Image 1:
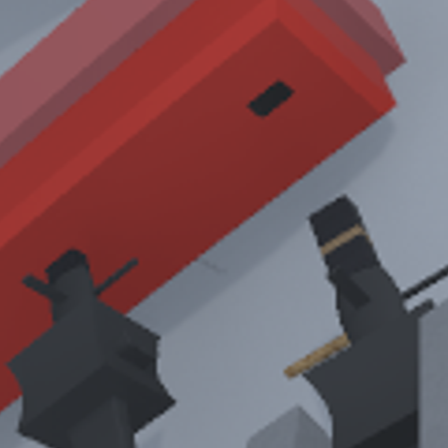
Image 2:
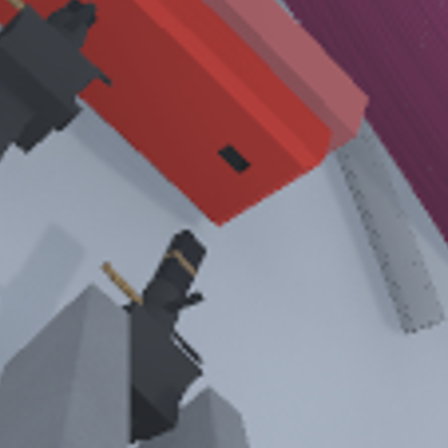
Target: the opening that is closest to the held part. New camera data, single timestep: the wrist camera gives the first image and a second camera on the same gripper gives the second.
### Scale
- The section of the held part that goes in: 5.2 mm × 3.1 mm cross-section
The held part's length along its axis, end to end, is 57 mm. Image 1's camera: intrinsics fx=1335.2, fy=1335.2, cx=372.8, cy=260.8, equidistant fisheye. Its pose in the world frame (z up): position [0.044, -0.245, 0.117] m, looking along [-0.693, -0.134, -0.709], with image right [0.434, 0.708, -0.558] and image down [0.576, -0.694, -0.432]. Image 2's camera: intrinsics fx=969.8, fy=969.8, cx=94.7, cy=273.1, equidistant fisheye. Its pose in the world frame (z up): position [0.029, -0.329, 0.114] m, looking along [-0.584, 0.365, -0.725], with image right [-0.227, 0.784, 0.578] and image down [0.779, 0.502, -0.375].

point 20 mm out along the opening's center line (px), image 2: (198, 235)
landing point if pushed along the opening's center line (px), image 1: (291, 108)
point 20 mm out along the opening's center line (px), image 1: (312, 209)
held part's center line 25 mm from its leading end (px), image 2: (134, 358)
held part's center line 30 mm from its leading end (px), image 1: (413, 417)
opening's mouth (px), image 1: (270, 99)
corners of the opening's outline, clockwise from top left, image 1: (245, 105), (279, 78), (295, 92), (262, 119)
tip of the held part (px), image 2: (190, 242)
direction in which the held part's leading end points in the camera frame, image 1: [-0.29, -0.70, 0.65]
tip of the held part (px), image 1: (332, 212)
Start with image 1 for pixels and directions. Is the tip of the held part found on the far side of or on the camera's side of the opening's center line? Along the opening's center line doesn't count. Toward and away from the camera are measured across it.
far side
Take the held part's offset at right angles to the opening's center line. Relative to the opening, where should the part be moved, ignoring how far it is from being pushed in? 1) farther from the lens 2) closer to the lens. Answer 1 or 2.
2
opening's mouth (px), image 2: (234, 159)
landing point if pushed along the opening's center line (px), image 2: (224, 170)
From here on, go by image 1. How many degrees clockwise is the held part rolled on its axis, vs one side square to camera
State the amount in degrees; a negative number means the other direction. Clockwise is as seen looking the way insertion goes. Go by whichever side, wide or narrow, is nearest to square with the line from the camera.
-14
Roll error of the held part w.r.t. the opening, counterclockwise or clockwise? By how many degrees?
clockwise, 7°
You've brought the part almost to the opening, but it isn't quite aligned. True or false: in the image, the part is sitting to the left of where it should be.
False
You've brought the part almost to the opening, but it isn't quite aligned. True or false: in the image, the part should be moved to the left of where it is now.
True
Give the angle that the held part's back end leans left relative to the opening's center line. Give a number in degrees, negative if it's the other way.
0
